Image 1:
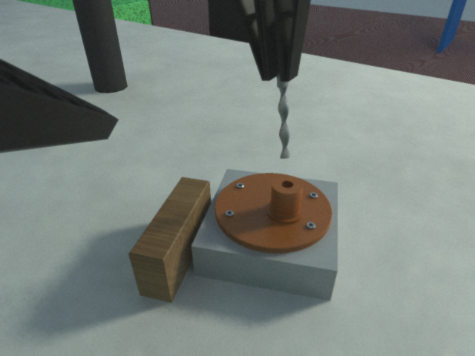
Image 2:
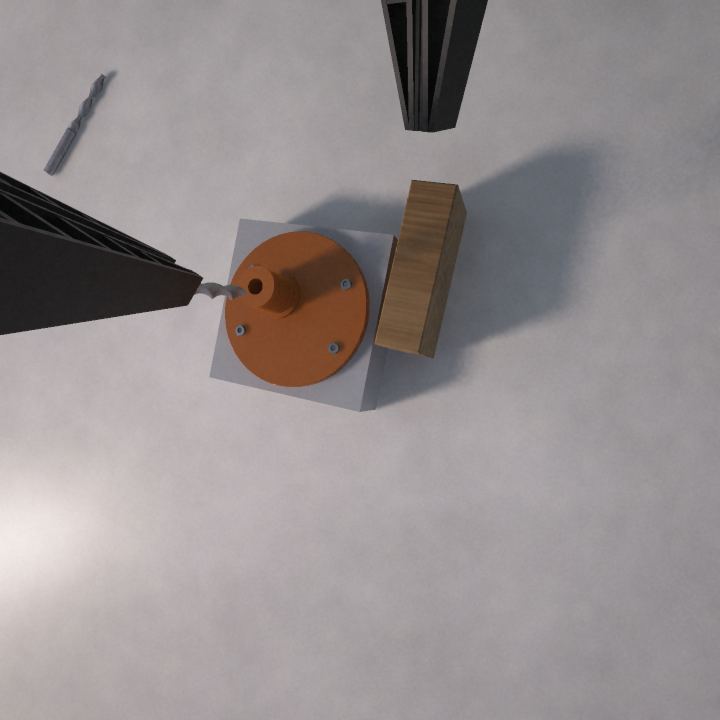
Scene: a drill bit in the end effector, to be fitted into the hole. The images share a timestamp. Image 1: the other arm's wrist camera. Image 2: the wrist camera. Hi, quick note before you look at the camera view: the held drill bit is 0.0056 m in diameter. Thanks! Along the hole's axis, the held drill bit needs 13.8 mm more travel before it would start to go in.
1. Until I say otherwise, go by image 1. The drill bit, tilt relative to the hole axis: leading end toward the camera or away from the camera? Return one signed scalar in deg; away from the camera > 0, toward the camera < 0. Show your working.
If it were straight, the drill bit would be seen about 58° from end-on
It's seen about 66° from end-on
Its rear end leans 66 - 58 = 8° away from the camera, so its leading end points toward the camera
So: -8
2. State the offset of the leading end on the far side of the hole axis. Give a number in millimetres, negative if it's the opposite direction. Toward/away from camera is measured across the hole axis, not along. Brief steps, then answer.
Image 1: leading end at (285, 157), hole at (287, 184)
Image 2: leading end at (240, 293), hole at (255, 286)
Let g be the gap along the axis, d the offset away from image 1's camera, and s the offset to the right in image 1
s ≈ -2.4 mm
In image 1 it looks 14.1 mm out along the axis: 0.81 g + 0.59 d = 14.1
In image 2 it looks 4.4 mm across the axis (down is positive): 0.97 d + 0.25 s = 4.4
Solving: g = 13.7 mm, d = 5.2 mm
So: 5.2
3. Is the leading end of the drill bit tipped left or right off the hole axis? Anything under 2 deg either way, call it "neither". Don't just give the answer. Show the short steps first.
Leading end at (285, 157)
30 mm back along its center line: (283, 102)
If it were straight, that would be at (289, 105)
The difference has a component of 6.5 px left
At about 2.05 px/mm, that's 6.5 / 2.05 = 3.2 mm
Its rear end leans asin(3.2 / 30) = 6° that way, so its leading end points right
So: Right
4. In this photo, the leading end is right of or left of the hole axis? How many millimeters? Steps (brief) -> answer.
Leading end at (285, 157), hole at (287, 184)
Gap along the axis ≈ 13.8 mm
Pushed straight in, it lands at (283, 178)
Its miss has a component of 4.3 px left
Scale that way ≈ 1.82 px/mm
Offset = 4.3 / 1.82 = 2.4 mm
So: Left, 2.4 mm
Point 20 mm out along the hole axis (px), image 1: (290, 152)
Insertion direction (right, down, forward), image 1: [0.01, 0.82, 0.58]
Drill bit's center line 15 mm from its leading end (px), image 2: (220, 291)
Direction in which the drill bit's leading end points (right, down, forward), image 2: [0.22, -0.08, 0.97]
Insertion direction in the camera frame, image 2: [0.31, 0.06, 0.95]
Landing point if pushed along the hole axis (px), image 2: (258, 299)
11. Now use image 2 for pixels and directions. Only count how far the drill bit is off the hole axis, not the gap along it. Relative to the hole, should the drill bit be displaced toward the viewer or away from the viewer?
Away from the viewer
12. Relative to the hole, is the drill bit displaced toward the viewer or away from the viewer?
Toward the viewer
